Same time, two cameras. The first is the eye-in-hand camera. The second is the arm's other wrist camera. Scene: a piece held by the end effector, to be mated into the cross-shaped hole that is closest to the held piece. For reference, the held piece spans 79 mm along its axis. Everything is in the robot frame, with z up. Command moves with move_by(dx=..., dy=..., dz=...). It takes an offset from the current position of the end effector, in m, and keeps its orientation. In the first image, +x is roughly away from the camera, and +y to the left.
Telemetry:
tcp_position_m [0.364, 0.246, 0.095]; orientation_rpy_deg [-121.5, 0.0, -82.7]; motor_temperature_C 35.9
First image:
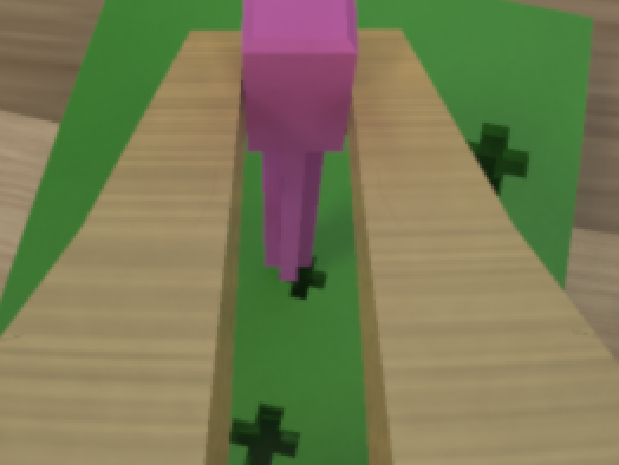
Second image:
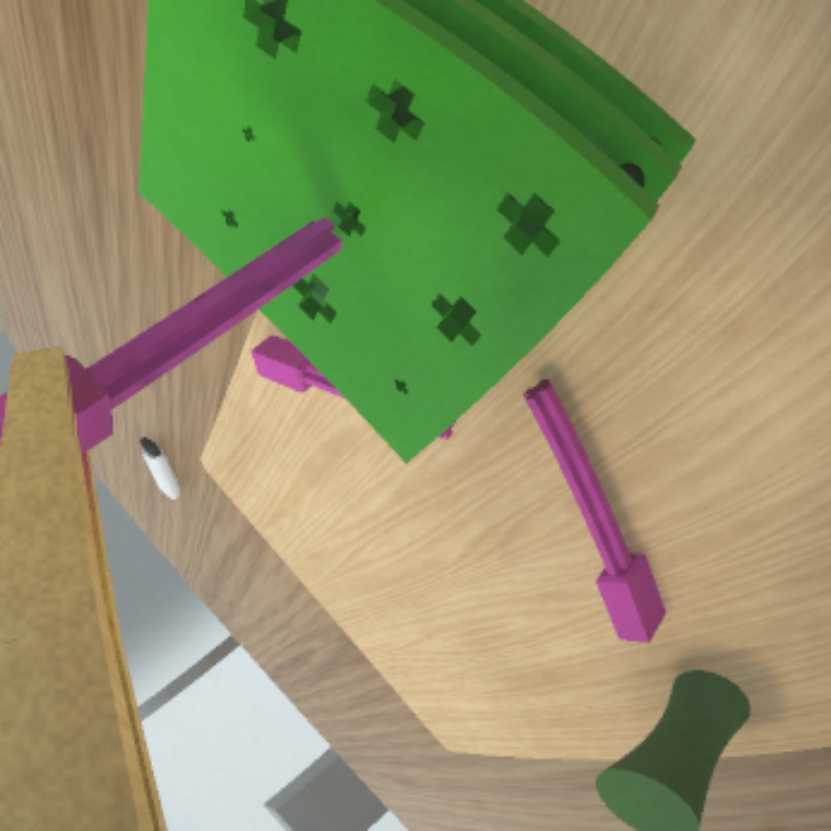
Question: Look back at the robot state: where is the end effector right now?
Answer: [0.364, 0.246, 0.095]
